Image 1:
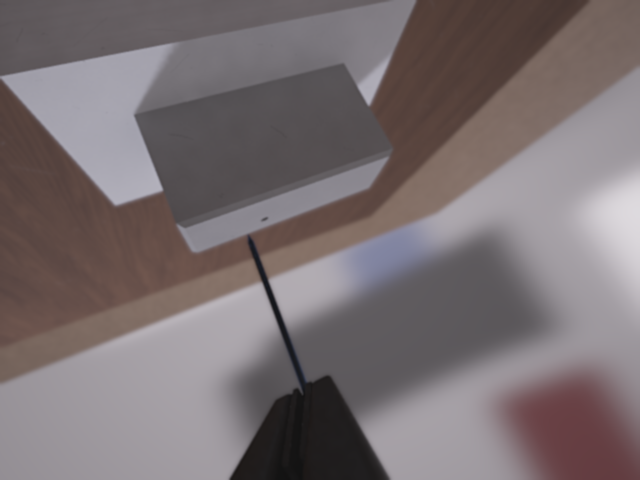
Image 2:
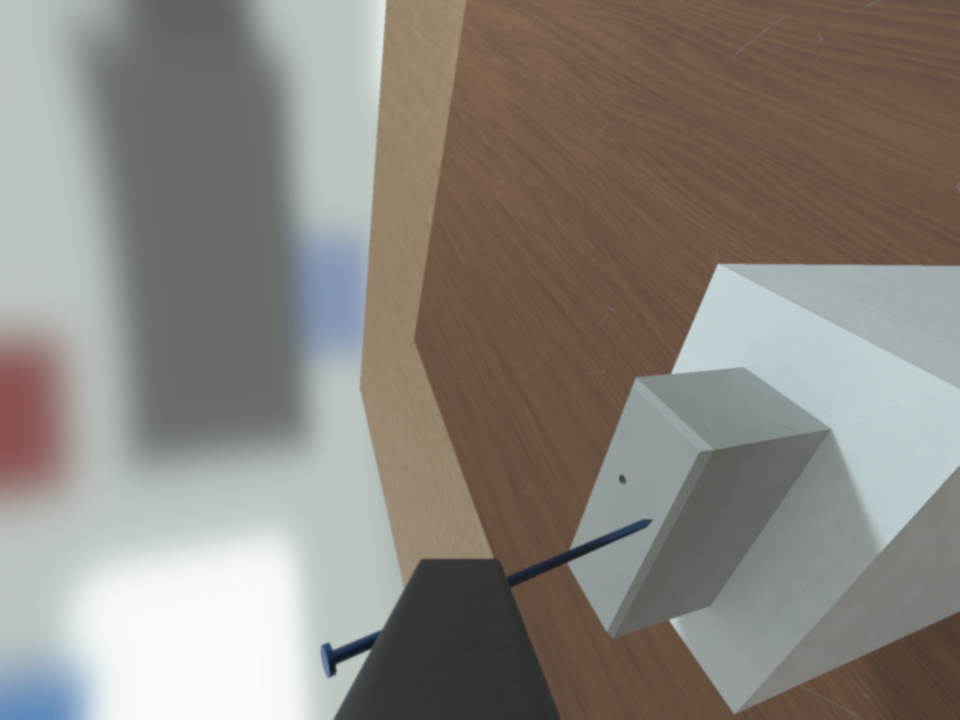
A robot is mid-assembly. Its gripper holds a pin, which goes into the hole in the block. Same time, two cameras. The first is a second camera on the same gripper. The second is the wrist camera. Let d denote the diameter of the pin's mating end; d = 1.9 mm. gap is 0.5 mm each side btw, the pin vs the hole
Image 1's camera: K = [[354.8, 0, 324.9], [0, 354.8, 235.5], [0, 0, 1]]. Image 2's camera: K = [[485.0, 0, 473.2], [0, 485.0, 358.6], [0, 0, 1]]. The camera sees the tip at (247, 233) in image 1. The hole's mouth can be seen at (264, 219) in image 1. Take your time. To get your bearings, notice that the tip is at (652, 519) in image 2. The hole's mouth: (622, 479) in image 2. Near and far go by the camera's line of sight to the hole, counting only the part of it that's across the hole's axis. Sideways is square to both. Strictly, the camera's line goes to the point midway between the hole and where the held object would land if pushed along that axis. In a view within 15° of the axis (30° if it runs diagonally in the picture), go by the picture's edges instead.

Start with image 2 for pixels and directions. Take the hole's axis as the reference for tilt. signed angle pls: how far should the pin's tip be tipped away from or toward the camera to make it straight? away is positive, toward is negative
-9°

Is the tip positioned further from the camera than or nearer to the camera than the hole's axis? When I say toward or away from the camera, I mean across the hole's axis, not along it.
Nearer

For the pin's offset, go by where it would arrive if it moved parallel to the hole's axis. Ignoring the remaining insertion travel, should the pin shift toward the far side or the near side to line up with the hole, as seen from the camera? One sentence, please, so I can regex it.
It should shift toward the far side.

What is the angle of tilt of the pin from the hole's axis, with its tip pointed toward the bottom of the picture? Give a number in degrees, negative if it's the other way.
-6

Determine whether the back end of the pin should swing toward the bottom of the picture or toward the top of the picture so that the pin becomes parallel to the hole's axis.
Up
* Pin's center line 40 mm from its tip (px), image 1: (300, 376)
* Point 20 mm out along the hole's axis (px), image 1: (288, 271)
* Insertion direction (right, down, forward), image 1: [-0.43, -0.87, 0.22]
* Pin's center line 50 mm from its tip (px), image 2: (451, 606)
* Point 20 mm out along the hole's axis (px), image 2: (556, 492)
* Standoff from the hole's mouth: 9.2 mm
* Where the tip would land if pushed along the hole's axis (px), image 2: (685, 512)
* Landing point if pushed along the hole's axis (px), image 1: (235, 205)

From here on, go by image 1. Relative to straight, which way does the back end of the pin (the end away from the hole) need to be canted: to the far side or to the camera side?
Far side

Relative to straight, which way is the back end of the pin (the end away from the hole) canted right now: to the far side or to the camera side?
Camera side
